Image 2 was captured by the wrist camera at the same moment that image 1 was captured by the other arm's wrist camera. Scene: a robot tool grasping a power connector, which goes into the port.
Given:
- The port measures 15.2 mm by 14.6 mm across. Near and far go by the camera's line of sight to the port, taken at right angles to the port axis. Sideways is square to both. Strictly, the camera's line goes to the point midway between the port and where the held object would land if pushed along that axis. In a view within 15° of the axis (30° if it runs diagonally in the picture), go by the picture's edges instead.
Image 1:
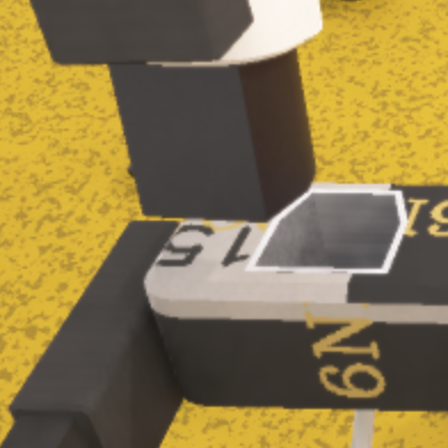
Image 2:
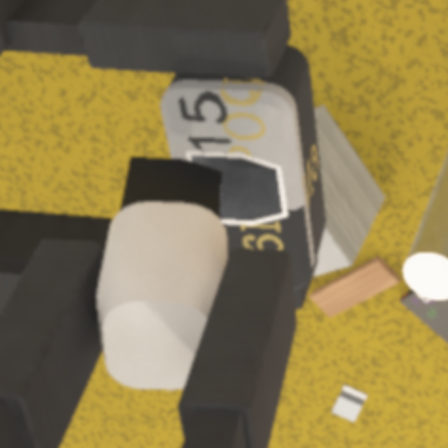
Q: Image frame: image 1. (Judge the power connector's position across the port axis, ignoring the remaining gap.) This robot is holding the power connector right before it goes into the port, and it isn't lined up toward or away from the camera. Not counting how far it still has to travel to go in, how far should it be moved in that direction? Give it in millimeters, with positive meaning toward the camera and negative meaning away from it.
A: -4.2 mm

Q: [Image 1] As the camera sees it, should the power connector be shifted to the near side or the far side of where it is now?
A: the far side

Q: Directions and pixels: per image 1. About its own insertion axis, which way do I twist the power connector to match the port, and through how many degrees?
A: Counterclockwise, through 9.0 degrees.

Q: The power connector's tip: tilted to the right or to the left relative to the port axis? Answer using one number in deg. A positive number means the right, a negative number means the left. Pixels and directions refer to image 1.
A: -2.9

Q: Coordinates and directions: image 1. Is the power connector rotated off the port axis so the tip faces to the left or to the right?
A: Left

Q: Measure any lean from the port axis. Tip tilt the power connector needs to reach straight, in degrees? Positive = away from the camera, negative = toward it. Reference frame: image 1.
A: +11.7°

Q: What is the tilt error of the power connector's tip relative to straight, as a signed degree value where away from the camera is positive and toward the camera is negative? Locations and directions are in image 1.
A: -11.7°

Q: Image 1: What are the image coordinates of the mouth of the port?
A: (336, 229)

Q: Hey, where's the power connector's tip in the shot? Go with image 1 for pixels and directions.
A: (242, 194)

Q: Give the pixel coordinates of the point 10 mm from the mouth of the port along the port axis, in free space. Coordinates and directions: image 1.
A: (321, 156)

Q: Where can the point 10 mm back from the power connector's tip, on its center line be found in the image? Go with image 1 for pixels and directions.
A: (225, 105)

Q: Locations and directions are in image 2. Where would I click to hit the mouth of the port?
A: (238, 189)

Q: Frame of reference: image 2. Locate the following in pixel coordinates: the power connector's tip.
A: (177, 192)

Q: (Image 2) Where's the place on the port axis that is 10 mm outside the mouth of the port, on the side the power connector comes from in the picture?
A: (225, 224)

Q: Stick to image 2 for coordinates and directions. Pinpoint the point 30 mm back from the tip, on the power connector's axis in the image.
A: (162, 310)

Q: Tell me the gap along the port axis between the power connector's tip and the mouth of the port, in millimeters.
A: 9.7 mm

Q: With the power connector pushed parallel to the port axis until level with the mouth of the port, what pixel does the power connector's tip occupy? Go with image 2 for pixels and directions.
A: (192, 158)

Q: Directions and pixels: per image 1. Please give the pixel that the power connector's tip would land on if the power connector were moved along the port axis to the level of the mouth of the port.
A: (261, 266)

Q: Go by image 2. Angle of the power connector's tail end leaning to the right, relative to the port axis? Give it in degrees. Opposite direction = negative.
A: +9.8

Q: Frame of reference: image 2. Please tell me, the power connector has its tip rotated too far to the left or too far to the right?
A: Too far to the left.

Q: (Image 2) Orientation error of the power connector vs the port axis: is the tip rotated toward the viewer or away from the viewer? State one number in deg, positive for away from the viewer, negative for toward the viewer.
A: +7.2
